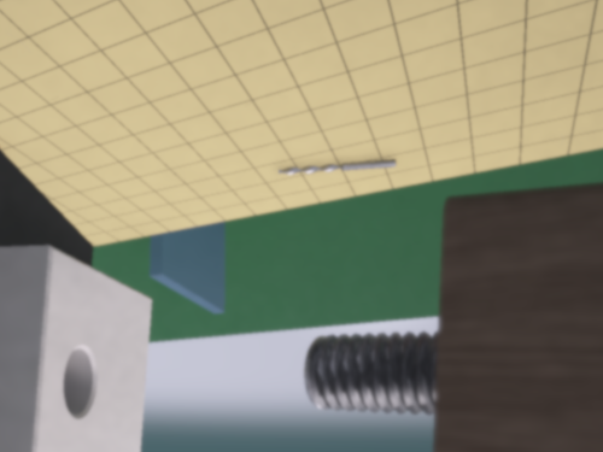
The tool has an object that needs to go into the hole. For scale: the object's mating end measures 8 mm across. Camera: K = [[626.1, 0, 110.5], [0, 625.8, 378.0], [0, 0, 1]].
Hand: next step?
Swing the object's back end 20 degrees farther from the camera, pivoting on its tip. Shift the object 2.8 mm down in the image and 5.5 mm farther from the camera. Then push it straight in.
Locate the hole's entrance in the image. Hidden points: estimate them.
(81, 382)
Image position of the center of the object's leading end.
(320, 372)
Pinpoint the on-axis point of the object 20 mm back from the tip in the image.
(549, 373)
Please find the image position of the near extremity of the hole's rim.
(65, 381)
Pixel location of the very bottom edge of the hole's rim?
(79, 415)
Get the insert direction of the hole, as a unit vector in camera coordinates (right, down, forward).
[-0.91, -0.06, 0.41]
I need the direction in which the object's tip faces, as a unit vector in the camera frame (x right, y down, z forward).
[-0.72, -0.01, 0.69]
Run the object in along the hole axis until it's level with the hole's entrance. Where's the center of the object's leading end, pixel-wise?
(62, 359)
